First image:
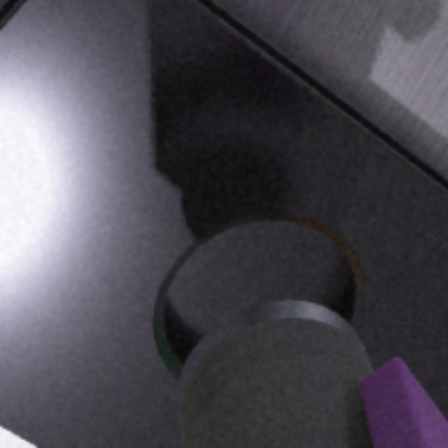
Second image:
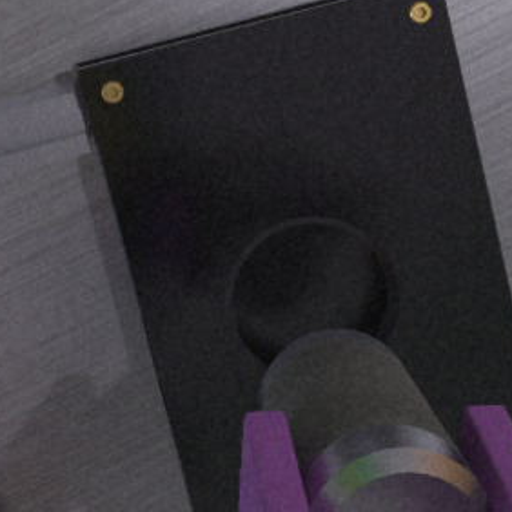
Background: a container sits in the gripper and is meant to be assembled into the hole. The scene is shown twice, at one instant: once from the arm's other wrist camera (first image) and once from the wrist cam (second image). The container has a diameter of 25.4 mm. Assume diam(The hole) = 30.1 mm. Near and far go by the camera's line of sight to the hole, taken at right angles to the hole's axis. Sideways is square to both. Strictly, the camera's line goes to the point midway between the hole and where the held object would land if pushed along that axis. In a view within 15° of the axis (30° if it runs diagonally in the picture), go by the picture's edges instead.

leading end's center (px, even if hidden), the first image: (270, 374)
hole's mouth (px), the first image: (262, 311)
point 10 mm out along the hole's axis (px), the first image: (275, 359)
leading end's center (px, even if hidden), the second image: (332, 396)
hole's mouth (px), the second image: (311, 302)
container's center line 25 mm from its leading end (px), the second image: (378, 495)
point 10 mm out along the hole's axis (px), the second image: (325, 328)
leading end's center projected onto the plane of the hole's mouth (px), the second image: (303, 338)
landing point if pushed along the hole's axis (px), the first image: (245, 275)
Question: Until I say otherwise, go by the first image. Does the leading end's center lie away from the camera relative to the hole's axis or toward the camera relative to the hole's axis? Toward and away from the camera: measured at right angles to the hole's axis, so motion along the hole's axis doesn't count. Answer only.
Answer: toward
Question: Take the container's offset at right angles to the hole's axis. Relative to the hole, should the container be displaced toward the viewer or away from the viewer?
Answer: Away from the viewer
